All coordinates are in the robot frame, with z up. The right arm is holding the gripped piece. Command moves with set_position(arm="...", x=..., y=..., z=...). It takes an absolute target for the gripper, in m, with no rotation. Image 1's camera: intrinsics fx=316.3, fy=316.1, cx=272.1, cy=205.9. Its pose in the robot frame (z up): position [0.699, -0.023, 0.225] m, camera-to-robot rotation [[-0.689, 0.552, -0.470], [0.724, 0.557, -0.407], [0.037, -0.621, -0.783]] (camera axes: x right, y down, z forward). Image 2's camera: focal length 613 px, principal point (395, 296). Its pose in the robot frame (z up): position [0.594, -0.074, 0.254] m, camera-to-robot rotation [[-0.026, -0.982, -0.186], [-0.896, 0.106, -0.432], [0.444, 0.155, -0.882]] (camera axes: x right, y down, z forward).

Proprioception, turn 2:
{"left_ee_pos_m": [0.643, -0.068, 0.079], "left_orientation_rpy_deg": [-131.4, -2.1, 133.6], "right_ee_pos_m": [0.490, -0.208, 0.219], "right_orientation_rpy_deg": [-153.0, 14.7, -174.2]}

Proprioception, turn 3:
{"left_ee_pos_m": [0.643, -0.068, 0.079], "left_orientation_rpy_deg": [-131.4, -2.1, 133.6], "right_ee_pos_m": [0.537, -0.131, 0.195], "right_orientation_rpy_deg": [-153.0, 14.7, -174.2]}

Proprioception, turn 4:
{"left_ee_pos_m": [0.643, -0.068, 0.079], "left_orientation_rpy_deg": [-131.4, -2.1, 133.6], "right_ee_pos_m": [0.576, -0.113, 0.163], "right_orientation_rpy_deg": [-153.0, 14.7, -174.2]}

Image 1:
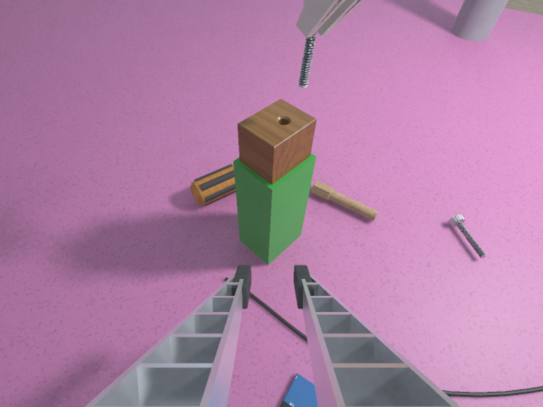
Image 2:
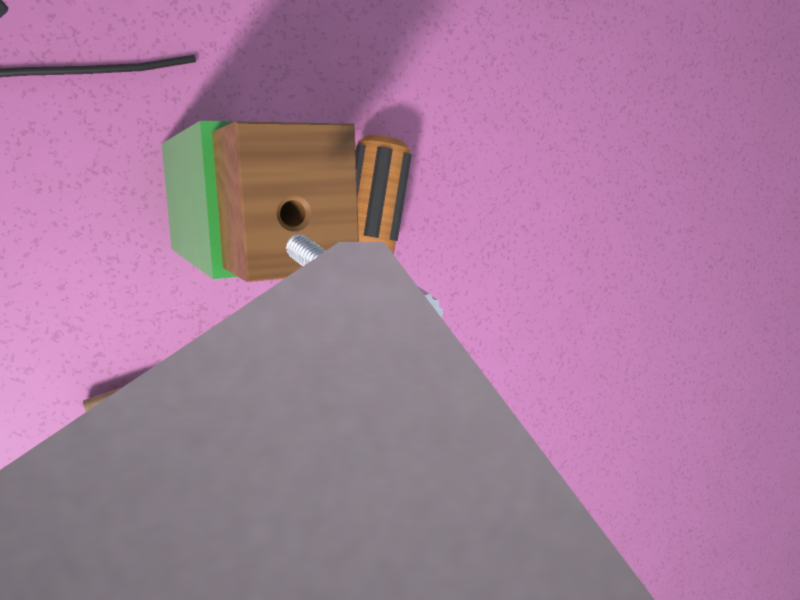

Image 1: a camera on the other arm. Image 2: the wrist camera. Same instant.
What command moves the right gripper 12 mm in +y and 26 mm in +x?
set_position(arm="right", x=0.602, y=-0.101, z=0.163)

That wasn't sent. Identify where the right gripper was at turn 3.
[0.537, -0.131, 0.195]

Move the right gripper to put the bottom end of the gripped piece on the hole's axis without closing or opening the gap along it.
set_position(arm="right", x=0.581, y=-0.119, z=0.163)
